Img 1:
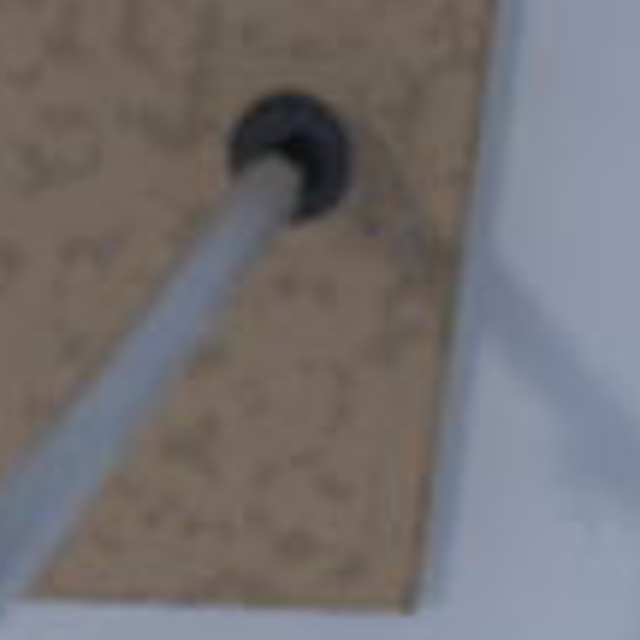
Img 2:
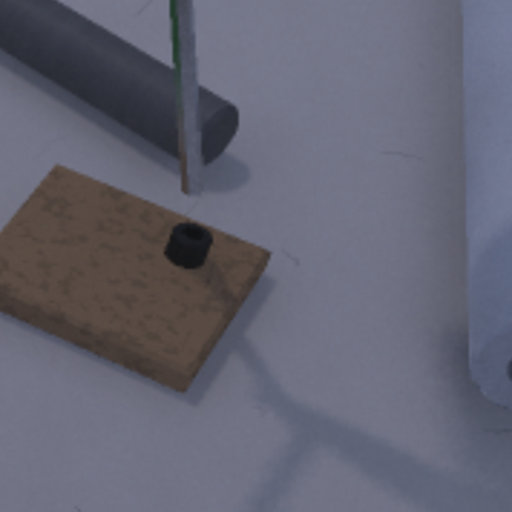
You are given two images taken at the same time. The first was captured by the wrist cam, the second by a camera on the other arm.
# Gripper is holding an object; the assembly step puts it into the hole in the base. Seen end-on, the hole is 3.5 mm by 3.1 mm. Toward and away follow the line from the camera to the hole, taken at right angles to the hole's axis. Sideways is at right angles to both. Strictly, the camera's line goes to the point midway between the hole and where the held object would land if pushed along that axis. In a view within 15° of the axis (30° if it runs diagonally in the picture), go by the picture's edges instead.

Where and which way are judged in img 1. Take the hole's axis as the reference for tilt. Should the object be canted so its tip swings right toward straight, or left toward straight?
Left
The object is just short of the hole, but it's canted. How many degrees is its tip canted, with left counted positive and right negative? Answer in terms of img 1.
-17°
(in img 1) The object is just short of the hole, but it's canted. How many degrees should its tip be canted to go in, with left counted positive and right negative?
+17°
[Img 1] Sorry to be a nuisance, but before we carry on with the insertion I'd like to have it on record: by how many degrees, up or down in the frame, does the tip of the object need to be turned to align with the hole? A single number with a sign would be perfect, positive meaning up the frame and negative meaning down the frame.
-4°
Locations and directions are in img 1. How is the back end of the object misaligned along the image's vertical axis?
Tilted down
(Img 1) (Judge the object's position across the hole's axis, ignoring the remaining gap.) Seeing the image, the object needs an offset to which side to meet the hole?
The right
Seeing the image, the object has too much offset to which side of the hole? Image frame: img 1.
The left
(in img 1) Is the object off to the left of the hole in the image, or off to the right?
It's off to the left.
